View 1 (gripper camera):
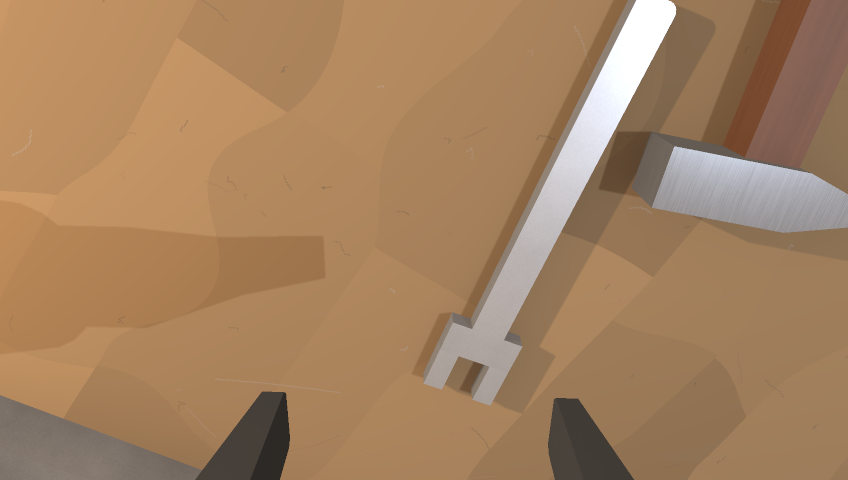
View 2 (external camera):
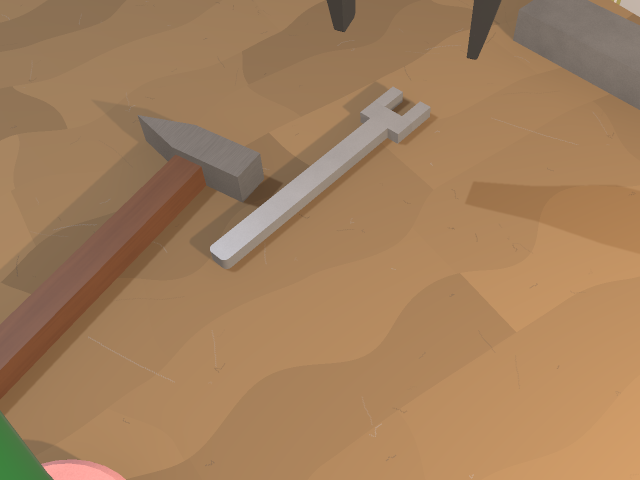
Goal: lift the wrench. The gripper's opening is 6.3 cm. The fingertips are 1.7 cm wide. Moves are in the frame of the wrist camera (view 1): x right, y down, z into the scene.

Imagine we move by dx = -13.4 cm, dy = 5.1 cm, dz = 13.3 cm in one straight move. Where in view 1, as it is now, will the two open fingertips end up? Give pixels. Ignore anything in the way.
[69, 438] and [203, 441]

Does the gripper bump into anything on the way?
Yes.
